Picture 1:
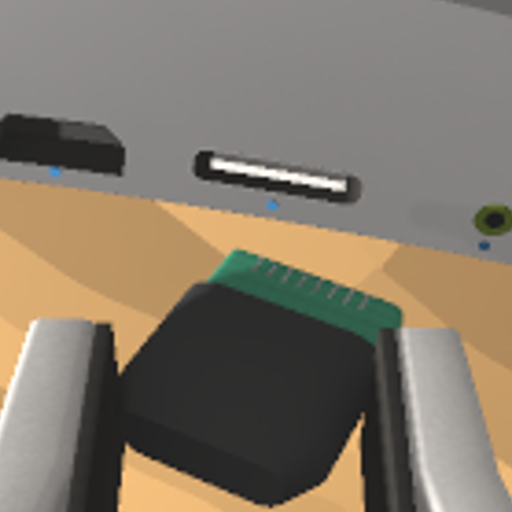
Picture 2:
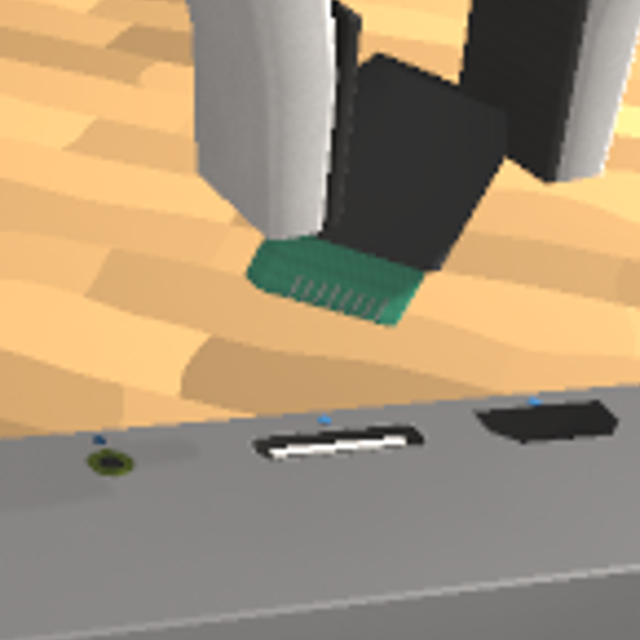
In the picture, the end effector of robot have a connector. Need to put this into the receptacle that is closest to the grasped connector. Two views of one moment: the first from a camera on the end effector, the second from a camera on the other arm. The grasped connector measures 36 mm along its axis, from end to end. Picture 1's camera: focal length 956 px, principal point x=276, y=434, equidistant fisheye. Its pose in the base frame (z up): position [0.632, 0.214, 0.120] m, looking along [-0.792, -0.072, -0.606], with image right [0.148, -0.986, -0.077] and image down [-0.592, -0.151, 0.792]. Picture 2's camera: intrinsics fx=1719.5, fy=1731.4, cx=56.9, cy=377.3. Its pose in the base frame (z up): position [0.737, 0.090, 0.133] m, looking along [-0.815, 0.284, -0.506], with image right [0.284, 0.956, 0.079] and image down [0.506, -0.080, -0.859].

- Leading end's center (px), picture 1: x=314, y=289
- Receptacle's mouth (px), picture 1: x=277, y=177
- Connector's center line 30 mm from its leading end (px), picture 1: x=220, y=425
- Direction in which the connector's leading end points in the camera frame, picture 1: [0.43, -0.68, 0.59]
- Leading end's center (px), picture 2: x=321, y=301
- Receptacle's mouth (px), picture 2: x=339, y=442
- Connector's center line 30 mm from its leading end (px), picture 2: x=421, y=122
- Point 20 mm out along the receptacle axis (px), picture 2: x=361, y=330
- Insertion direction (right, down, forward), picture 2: [-0.08, 0.86, 0.51]
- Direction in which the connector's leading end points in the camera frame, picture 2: [-0.42, 0.83, 0.36]
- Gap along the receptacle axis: 25.5 mm
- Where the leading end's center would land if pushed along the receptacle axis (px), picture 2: x=295, y=446
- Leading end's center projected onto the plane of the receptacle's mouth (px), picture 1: x=322, y=185
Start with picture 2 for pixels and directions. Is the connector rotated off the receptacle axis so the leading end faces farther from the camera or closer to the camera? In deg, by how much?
Closer, 11 degrees
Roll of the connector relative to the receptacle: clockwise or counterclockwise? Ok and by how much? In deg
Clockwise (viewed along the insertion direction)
Counterclockwise, 7 degrees
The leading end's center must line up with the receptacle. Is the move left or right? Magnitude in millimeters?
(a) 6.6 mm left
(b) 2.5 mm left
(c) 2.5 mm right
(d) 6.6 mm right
d
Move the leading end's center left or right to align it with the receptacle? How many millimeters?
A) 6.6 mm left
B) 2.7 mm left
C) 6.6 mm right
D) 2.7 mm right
C
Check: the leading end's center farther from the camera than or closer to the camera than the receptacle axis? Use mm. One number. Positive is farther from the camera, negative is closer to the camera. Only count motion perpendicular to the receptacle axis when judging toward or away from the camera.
-3.7
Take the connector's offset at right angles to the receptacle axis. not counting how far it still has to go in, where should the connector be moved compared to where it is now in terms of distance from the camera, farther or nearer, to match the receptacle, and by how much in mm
farther, 3.7 mm
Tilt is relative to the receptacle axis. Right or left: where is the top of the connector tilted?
right
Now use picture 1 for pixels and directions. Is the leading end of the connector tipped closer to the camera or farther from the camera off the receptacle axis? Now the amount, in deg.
Farther, 2 degrees
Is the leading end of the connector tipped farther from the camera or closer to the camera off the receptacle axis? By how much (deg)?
Farther, 2 degrees
